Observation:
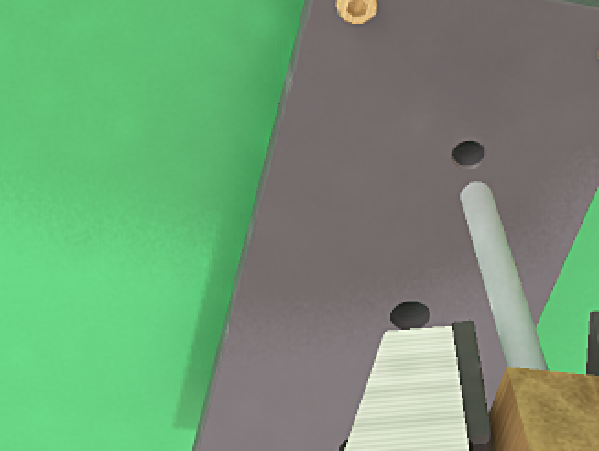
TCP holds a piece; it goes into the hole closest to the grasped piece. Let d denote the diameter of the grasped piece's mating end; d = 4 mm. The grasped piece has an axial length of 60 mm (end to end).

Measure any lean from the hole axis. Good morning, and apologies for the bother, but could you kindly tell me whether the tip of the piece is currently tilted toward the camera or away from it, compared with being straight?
Away

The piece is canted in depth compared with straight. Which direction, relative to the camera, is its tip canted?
Away from the camera

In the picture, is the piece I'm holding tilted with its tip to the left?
Yes

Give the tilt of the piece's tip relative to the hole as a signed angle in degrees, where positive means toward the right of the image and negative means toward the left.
-4°

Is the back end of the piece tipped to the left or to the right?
right
